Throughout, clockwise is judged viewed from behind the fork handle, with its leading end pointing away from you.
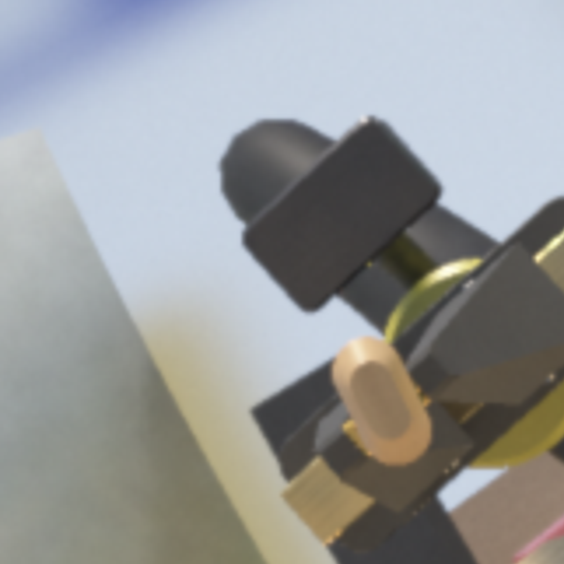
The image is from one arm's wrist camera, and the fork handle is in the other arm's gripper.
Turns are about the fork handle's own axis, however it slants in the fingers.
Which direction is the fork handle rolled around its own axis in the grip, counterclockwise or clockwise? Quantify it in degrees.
counterclockwise, 16°
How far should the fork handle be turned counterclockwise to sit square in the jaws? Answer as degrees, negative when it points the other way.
-16
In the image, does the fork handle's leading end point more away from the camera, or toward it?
toward
